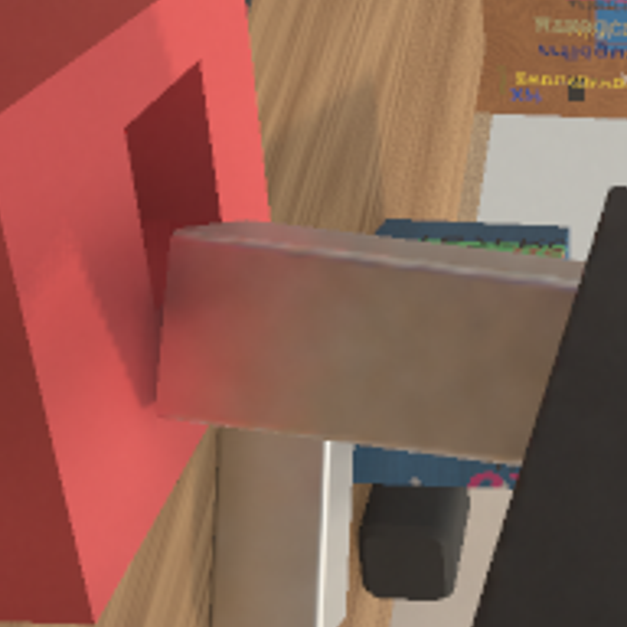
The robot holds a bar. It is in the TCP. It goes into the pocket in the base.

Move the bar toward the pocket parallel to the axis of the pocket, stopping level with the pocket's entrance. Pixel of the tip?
(180, 311)
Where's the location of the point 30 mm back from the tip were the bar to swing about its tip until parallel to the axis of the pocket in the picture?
(475, 324)
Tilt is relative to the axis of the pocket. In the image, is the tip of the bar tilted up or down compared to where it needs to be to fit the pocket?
up
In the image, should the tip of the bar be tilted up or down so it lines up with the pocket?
down
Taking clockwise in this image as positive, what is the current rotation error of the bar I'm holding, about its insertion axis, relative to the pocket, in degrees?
+22.9°
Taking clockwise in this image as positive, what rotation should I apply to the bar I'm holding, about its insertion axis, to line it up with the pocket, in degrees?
-22.9°
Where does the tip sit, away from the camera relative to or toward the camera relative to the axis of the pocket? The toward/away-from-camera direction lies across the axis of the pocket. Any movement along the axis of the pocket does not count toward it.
Away
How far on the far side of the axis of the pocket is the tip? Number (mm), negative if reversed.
+3
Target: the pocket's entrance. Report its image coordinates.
(178, 181)
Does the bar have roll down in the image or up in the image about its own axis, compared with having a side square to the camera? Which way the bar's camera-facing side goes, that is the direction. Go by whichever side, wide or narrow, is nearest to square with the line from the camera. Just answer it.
Down
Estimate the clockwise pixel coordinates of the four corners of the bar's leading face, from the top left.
(170, 229), (251, 218), (236, 382), (154, 421)
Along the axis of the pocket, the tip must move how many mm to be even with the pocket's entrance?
3 mm
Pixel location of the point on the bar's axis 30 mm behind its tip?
(470, 346)
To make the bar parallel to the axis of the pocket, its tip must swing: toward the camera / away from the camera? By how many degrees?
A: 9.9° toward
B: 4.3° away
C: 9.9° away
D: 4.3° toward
D
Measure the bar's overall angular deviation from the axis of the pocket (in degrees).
6.2°
